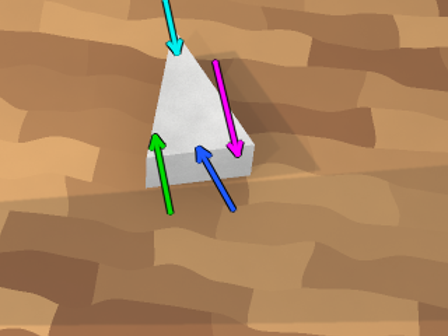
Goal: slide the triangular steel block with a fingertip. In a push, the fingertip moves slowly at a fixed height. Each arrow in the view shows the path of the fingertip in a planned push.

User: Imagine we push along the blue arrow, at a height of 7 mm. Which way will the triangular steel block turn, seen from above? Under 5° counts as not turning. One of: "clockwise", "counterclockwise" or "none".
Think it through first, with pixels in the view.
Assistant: The push goes from [233, 209] to [198, 148].
In the view, it goes mostly up.
The center of mass is at [190, 123]. Projected to the push's height, it's at [189, 132].
The push's line passes through the center of mass.
Pushing up, through the center of mass, slides it with almost no turn.
Answer: none
